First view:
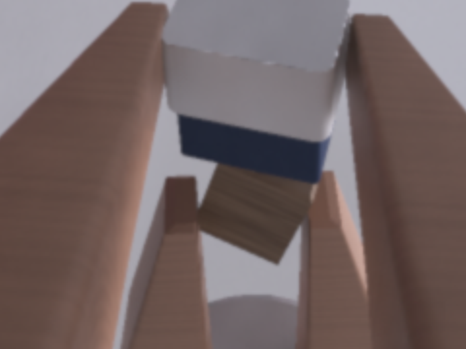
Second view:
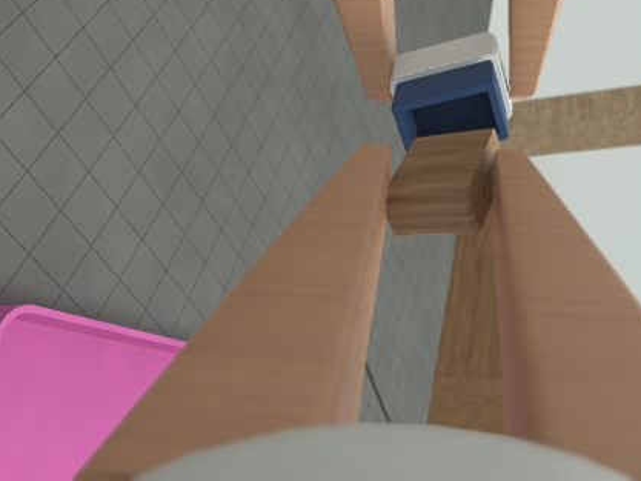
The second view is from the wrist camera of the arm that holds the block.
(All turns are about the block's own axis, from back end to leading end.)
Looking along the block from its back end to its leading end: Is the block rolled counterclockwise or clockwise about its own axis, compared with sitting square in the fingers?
Counterclockwise
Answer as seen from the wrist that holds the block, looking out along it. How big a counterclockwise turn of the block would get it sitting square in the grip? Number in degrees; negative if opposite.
-20.2
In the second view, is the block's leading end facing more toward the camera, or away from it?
Away
